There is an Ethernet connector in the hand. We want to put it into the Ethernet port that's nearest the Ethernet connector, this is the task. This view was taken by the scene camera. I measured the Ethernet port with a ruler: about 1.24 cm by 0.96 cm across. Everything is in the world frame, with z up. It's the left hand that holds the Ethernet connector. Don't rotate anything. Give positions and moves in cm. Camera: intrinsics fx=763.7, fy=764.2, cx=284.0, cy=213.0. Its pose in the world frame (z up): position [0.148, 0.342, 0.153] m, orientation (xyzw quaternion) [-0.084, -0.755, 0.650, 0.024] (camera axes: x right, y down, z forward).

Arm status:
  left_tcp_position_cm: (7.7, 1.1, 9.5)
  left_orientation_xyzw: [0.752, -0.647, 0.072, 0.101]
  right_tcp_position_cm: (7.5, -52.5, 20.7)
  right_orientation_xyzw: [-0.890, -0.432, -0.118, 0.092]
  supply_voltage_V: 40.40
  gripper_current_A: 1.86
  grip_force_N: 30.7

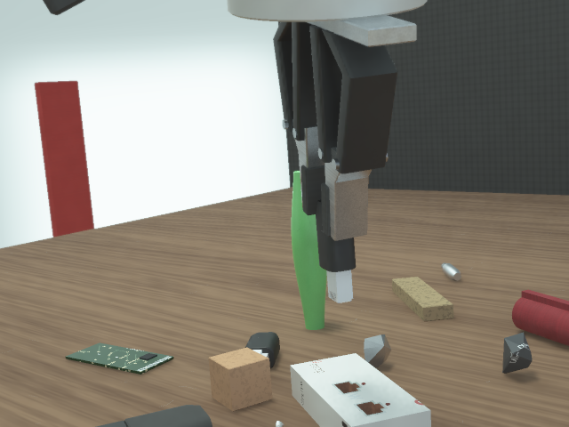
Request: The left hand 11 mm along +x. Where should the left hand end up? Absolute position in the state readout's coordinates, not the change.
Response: (8.8, 1.1, 9.5)

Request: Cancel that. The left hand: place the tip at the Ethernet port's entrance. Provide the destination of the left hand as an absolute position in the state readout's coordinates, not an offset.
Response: (7.7, 1.1, 5.3)

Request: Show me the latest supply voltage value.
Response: 40.40 V
